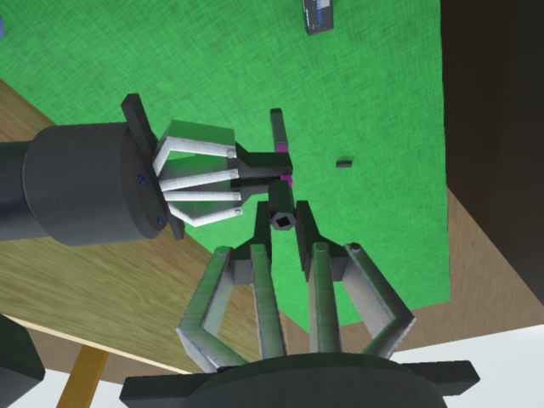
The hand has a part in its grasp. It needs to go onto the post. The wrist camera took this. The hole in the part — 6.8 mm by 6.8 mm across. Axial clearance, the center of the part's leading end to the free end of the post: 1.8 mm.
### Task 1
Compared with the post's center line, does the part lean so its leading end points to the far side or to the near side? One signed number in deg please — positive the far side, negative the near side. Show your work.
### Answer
If it were straight, the part would be seen about 41° from end-on
It's seen about 37° from end-on
Its back end leans 41 - 37 = 4° to the near side, so its leading end points to the far side
Answer: 4

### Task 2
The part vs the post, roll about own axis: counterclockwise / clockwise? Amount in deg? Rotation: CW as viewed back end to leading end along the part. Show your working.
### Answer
Across its leading end, its midline runs from (270, 191) to (289, 184)
Matched to the post, that would run from (269, 188) to (290, 187)
So it's rolled about 24° counterclockwise
Answer: Counterclockwise, 24°

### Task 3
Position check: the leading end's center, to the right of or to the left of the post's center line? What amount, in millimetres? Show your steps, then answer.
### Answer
Leading end at (280, 188), post at (287, 185)
Gap along the axis ≈ 1.8 mm
Pushed straight on, it lands at (279, 186)
Its miss has a component of 7.9 px left
Scale that way ≈ 1.57 px/mm
Offset = 7.9 / 1.57 = 5.0 mm
Answer: Left, 5.0 mm
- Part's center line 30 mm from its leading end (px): (283, 221)
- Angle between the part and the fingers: 2°
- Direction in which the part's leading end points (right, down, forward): [-0.04, -0.66, 0.75]
